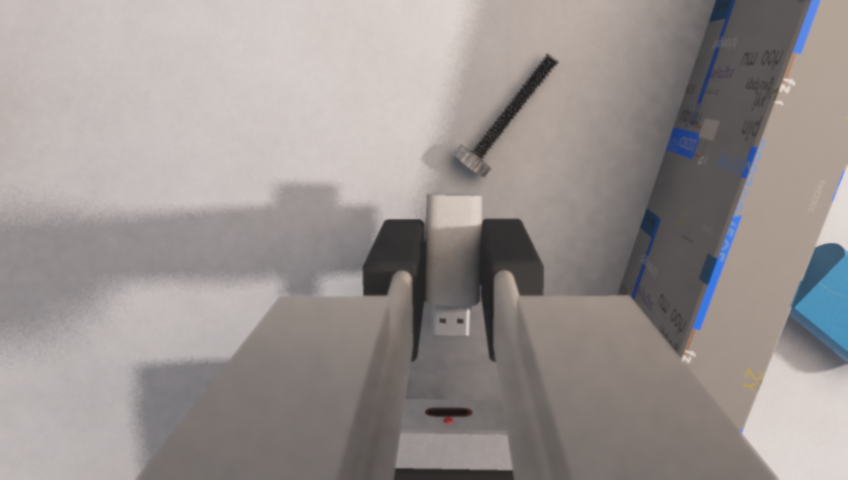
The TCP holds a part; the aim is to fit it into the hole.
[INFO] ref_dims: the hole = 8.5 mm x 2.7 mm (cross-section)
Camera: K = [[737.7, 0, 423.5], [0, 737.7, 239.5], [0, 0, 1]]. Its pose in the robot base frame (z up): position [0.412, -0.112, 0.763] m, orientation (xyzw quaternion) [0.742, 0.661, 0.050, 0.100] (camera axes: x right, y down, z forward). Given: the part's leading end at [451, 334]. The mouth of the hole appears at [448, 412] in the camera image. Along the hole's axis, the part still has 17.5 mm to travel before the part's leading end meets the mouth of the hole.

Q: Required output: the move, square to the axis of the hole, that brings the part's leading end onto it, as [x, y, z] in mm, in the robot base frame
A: [-0.1, -0.6, 0.1]
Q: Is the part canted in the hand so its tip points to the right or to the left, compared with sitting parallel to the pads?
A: left
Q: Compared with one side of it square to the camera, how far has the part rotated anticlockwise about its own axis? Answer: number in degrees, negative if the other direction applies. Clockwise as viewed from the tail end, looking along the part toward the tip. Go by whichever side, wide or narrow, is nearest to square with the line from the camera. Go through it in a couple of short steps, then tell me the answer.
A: Across its tip, its midline runs from [431, 334] to [470, 335]
Square to the camera, that would run from [431, 334] to [470, 335]
So it's rolled about 0°
Answer: 0
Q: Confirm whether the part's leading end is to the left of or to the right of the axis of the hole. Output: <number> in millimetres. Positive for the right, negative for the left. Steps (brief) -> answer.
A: Tip at [451, 334], hole at [448, 412]
Gap along the axis ≈ 17.5 mm
Pushed straight in, it lands at [451, 412]
Its miss has a component of 2.7 px to the right
Scale that way ≈ 4.66 px/mm
Offset = 2.7 / 4.66 = 0.6 mm
Answer: 0.6
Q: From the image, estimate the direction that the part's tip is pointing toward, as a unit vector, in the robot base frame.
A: [0.99, -0.13, 0.07]
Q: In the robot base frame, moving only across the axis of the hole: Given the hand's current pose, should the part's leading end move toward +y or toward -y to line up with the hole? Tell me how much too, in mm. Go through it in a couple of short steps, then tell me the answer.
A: Move to the right ≈ -0.6 mm, along [0.11, 0.99, -0.03]
Move away from the viewer ≈ -0.1 mm, along [0.00, -0.03, -1.00]
y: -0.6 × 0.99 + -0.1 × -0.03 = -0.6 mm
Answer: -y, 0.6 mm
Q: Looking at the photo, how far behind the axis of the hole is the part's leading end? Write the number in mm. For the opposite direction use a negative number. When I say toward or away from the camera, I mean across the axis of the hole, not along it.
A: 0.1
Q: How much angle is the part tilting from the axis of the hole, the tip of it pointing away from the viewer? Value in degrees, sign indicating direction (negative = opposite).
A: -4
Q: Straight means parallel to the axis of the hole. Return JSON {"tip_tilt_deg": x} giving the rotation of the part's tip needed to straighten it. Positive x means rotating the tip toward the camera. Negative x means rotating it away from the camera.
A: {"tip_tilt_deg": -4}
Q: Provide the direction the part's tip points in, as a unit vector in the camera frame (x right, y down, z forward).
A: [-0.02, 0.99, 0.15]
